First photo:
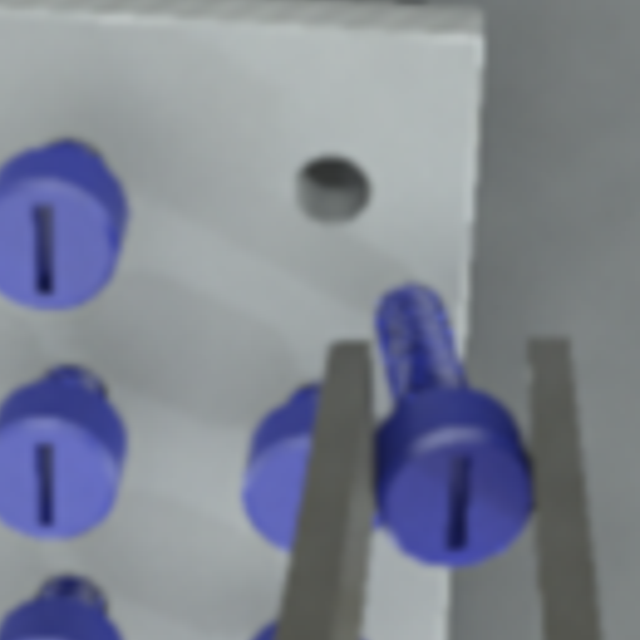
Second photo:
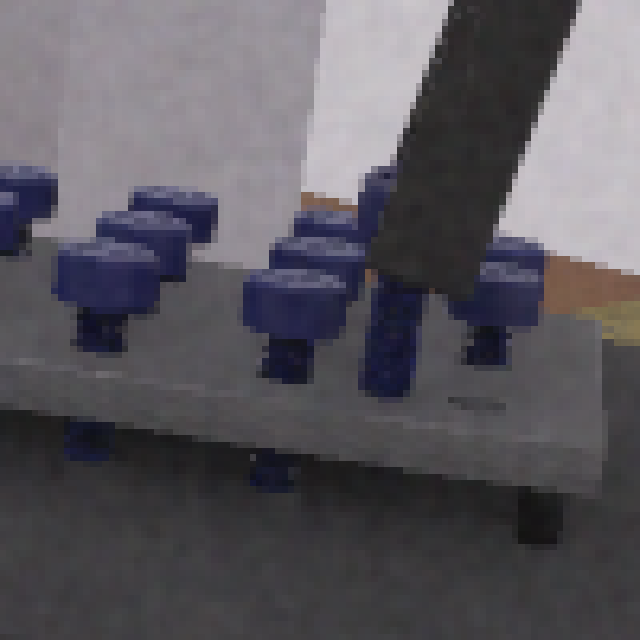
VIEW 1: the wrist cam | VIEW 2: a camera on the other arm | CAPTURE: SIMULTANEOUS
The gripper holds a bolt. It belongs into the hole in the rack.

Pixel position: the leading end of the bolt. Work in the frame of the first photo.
(408, 313)

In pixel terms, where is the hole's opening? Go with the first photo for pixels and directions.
(331, 190)

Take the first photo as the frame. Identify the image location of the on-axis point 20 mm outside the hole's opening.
(314, 338)

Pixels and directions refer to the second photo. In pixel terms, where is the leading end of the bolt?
(384, 389)

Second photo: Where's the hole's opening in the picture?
(476, 404)

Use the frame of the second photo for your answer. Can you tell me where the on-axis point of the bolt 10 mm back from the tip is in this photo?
(398, 303)

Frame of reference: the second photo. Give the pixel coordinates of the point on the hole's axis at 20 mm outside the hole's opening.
(501, 225)

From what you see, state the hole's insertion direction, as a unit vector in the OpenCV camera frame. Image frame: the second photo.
[-0.13, 0.98, 0.13]

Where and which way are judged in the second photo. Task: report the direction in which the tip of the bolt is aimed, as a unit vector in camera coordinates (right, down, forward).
[-0.15, 0.94, 0.29]

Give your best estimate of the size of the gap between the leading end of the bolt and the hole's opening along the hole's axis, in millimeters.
2 mm

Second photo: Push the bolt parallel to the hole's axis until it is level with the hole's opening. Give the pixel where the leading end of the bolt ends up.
(382, 405)

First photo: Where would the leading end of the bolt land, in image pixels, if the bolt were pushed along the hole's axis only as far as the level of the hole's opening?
(409, 301)

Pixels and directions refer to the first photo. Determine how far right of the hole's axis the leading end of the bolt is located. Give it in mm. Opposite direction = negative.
+7

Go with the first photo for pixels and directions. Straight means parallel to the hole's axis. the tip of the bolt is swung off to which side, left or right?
left

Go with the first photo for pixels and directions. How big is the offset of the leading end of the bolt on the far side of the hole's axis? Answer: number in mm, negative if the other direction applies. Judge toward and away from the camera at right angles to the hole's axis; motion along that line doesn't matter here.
+10

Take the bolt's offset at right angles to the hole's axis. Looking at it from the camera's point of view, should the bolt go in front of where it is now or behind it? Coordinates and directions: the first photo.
front
